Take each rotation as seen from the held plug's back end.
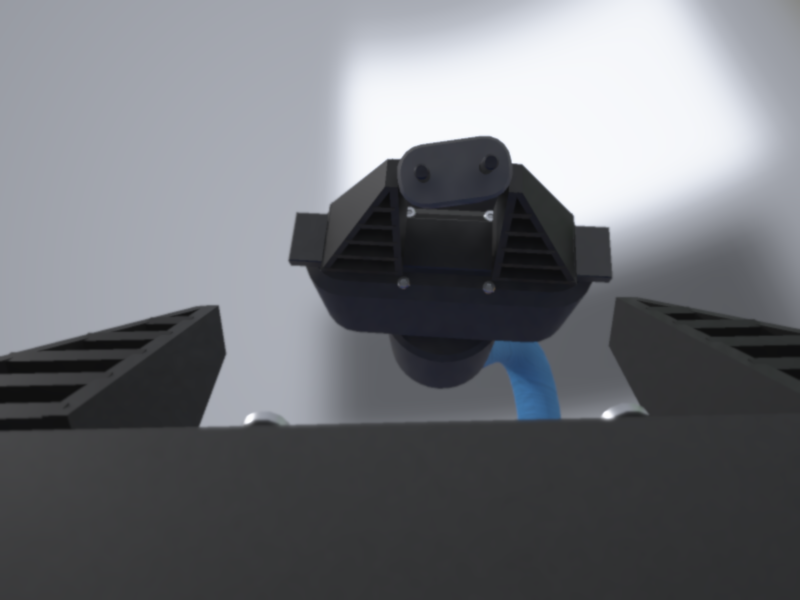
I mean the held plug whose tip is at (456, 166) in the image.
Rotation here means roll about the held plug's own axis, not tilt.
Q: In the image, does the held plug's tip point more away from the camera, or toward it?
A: Toward

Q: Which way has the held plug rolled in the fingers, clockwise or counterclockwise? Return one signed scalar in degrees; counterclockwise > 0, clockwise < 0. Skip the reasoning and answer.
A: -10
